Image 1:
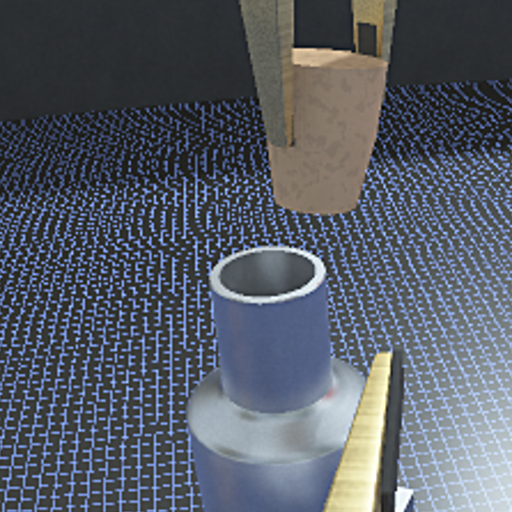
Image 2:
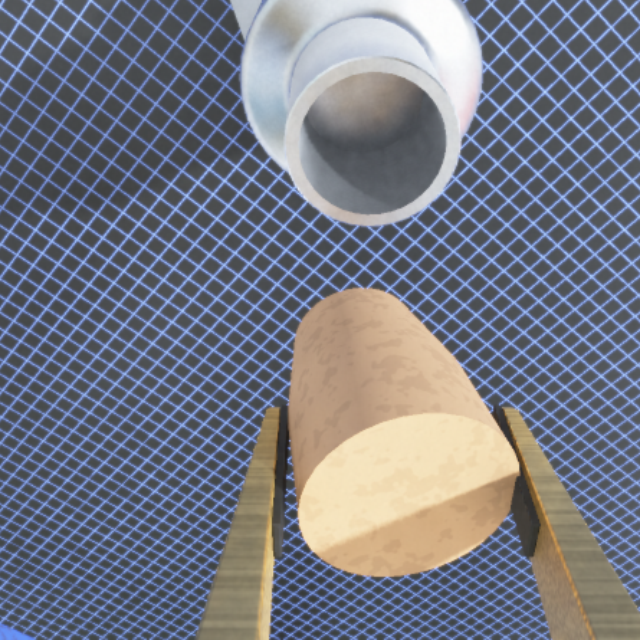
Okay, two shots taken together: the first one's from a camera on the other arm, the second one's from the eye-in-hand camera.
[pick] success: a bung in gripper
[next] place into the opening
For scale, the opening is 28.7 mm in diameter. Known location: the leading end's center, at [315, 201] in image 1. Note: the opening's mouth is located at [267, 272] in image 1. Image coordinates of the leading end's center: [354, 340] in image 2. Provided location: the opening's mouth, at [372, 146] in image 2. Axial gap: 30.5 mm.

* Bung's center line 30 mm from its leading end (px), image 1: [324, 86]
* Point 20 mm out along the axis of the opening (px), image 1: [262, 209]
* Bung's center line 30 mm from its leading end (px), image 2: [397, 462]
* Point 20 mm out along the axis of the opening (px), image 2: [379, 186]
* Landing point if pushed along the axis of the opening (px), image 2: [349, 259]
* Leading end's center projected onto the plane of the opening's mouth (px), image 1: [321, 303]

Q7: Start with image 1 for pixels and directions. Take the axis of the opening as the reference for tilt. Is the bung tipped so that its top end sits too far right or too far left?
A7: right

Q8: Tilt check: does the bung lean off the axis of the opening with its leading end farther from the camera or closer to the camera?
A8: Closer

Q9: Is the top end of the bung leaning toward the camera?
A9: No

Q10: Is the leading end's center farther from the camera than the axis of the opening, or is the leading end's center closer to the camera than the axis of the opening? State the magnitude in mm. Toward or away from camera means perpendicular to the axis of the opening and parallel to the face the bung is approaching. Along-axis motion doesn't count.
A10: Closer, 20.1 mm

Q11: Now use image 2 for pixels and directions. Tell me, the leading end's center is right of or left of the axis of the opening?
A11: Left
